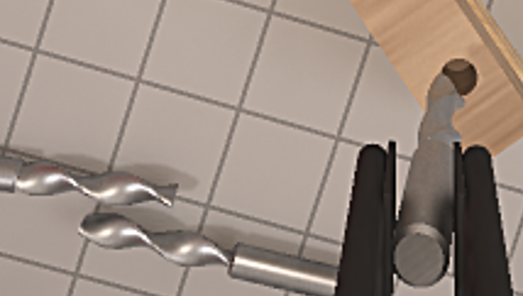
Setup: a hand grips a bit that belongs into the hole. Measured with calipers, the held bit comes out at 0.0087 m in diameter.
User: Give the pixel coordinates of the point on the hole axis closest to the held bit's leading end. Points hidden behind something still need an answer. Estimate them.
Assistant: (460, 92)
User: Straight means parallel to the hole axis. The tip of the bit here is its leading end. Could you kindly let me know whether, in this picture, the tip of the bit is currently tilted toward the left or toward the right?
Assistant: The tip is tilted toward the right.
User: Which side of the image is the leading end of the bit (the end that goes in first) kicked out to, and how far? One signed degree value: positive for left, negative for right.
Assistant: -4°
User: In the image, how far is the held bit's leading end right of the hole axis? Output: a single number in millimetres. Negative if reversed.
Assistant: -3
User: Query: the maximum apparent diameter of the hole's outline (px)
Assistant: 38 px
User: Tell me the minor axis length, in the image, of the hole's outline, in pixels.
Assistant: 37 px
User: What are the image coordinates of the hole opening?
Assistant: (458, 77)
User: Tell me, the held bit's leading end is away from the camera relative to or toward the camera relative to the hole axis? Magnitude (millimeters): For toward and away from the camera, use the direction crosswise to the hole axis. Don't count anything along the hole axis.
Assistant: 0 mm
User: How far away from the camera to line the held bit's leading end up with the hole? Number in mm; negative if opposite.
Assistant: 0
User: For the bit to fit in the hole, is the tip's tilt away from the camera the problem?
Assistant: Yes
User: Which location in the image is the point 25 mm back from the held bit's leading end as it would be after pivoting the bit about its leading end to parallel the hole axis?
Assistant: (450, 134)
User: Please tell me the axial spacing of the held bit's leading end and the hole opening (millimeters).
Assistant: 11 mm
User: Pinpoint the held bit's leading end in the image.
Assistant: (447, 91)
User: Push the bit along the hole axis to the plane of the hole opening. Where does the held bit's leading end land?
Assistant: (446, 76)
